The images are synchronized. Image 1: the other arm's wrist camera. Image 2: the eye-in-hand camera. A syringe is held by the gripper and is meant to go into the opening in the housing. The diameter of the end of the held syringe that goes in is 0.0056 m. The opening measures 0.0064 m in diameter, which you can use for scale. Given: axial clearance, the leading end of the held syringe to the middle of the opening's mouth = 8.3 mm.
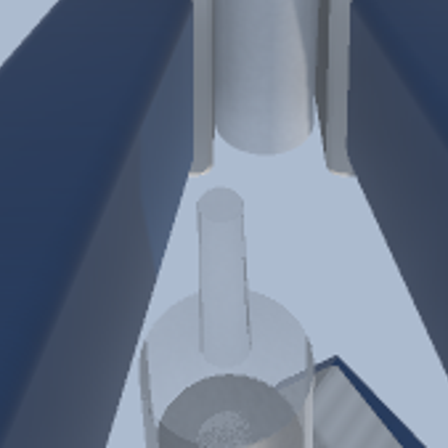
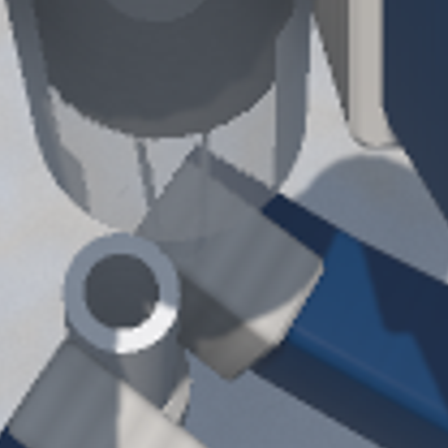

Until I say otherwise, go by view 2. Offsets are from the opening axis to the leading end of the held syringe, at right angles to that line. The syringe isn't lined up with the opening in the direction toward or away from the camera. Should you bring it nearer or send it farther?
Nearer
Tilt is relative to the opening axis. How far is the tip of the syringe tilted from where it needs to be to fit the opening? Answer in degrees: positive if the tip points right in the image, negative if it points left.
+3°
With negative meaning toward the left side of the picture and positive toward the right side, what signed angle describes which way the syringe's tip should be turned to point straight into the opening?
-3°
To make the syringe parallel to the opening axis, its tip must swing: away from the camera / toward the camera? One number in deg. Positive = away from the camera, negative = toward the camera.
0
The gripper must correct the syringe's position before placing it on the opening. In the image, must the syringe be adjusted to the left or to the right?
To the left
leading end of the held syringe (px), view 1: (220, 204)
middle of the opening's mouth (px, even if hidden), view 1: (264, 120)
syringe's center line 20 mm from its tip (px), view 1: (225, 336)
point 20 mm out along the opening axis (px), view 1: (261, 266)
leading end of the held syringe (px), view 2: (180, 231)
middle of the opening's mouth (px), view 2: (121, 291)
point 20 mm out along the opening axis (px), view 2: (120, 200)
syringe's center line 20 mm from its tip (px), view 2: (171, 129)
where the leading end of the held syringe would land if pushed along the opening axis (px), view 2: (178, 267)
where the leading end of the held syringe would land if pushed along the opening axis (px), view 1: (220, 140)
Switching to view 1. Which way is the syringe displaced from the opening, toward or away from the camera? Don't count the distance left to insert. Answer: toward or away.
toward
